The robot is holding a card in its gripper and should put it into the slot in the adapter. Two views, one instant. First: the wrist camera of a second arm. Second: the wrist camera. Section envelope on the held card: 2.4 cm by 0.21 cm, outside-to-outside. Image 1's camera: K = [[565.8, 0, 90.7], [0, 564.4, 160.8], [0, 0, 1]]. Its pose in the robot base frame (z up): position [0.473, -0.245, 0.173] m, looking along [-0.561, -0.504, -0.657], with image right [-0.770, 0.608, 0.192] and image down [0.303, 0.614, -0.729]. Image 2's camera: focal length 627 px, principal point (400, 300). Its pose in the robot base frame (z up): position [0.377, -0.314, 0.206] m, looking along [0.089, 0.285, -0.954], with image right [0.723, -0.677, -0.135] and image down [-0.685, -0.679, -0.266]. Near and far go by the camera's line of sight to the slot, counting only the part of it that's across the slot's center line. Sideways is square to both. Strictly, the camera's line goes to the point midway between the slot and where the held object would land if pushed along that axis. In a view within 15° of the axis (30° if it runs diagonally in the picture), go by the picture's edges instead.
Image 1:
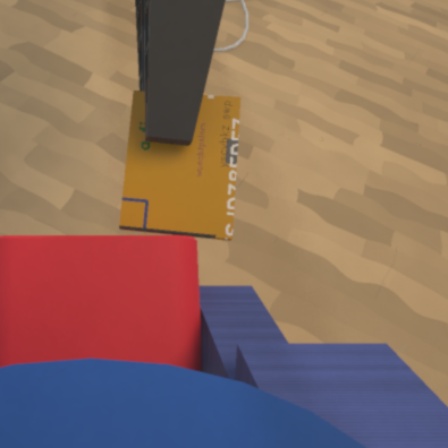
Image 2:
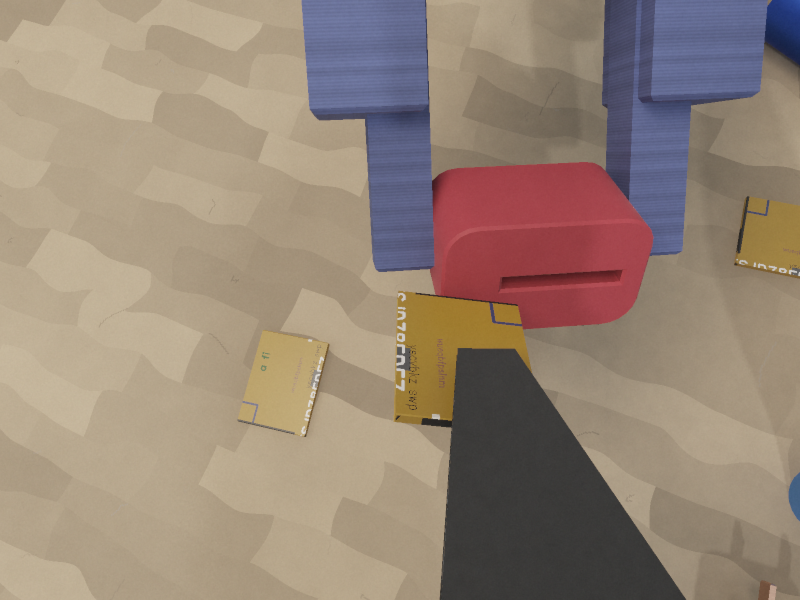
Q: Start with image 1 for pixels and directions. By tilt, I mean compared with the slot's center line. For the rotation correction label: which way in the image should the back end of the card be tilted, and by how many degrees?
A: Left, 6.6°
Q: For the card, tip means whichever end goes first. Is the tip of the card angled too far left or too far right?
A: Too far left
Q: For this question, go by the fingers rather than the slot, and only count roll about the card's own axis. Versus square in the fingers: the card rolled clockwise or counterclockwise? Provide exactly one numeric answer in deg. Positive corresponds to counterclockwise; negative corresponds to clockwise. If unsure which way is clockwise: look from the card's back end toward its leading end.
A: -7.8
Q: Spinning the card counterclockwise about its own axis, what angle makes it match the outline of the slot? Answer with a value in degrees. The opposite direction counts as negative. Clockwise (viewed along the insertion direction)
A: 7.8
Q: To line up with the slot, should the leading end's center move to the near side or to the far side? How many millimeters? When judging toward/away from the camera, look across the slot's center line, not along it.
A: Near side, 3 mm
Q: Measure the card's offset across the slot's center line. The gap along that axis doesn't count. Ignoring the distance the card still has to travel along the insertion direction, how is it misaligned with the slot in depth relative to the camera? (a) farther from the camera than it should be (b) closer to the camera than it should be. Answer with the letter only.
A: a
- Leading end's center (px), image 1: (174, 234)
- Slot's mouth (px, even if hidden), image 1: (73, 241)
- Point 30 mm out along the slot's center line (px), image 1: (74, 105)
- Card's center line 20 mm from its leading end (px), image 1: (182, 145)
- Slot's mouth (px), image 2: (562, 281)
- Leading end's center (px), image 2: (457, 301)
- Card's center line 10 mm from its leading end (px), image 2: (460, 334)
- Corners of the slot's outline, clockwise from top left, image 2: (503, 279), (623, 271), (620, 283), (501, 290)
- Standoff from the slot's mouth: 2 mm
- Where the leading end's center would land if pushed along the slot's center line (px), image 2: (456, 296)
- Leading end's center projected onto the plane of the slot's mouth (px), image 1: (174, 241)
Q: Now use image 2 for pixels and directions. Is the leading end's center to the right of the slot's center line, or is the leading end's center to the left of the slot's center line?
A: Left
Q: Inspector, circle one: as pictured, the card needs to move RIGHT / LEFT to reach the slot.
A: Right
